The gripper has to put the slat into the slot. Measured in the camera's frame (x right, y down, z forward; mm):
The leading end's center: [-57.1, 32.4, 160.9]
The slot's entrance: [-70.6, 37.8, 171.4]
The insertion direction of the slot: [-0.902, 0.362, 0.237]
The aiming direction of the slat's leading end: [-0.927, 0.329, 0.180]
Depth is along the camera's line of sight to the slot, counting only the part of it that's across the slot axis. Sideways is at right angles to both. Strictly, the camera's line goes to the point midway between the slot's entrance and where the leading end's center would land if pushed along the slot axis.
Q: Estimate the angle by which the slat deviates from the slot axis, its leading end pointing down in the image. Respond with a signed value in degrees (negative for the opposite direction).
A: -2

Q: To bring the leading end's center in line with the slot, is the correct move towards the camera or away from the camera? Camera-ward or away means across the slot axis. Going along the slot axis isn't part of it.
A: away

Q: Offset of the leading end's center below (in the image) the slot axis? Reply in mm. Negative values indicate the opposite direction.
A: 1

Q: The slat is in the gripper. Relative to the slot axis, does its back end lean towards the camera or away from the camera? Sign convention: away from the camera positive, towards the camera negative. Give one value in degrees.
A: 4
